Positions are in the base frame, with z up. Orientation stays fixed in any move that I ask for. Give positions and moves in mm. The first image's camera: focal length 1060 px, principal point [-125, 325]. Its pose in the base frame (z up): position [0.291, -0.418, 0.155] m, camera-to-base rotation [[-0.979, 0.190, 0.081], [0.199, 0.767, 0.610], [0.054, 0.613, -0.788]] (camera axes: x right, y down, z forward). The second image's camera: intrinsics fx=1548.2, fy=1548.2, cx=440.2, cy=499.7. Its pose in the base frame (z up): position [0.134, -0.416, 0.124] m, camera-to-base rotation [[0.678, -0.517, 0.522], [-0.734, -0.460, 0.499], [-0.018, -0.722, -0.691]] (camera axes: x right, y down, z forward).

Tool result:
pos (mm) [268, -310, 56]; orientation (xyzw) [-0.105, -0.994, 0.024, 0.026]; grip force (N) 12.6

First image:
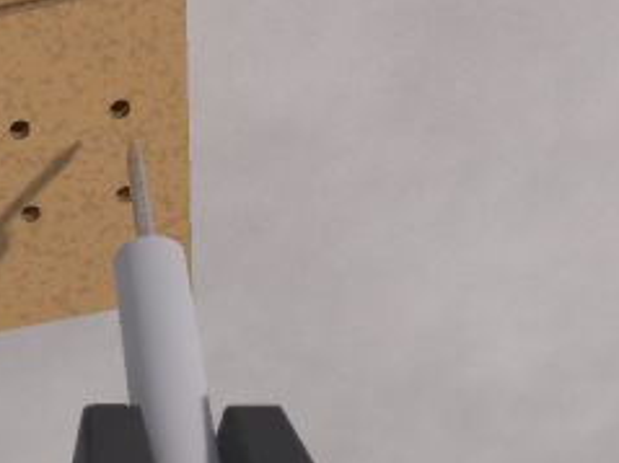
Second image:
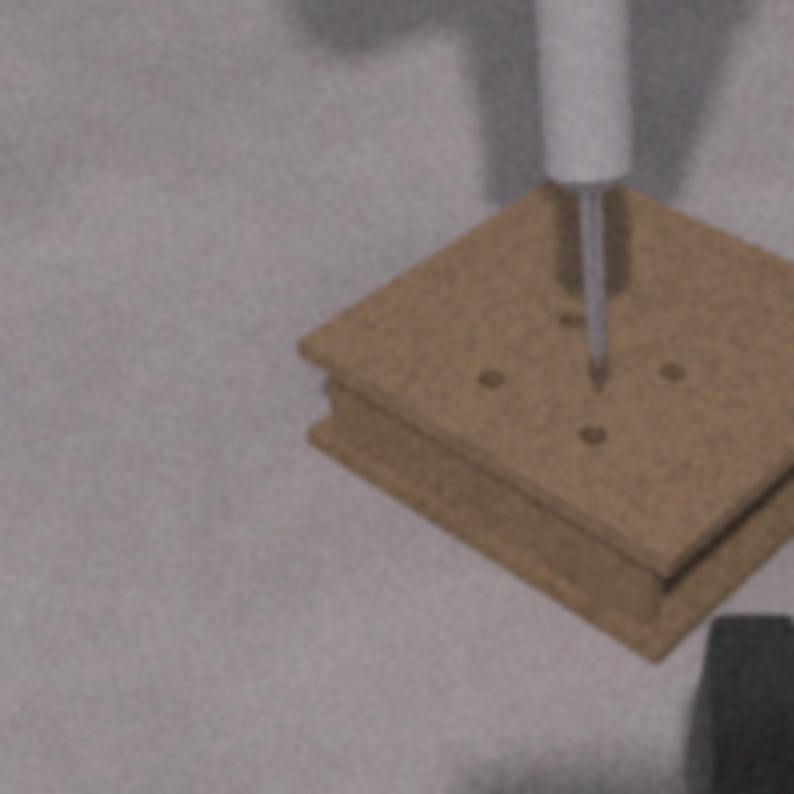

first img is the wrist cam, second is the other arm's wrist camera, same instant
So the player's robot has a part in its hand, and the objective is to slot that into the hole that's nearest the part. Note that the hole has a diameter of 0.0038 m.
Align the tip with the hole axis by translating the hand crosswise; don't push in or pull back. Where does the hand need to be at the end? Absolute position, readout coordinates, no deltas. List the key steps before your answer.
Now at [268, -310, 56]
Move by [-1, 0, 0]
x: 268 - 1 = 267
y: -310 + 0 = -310
z: 56 + 0 = 56
So: [267, -310, 56]
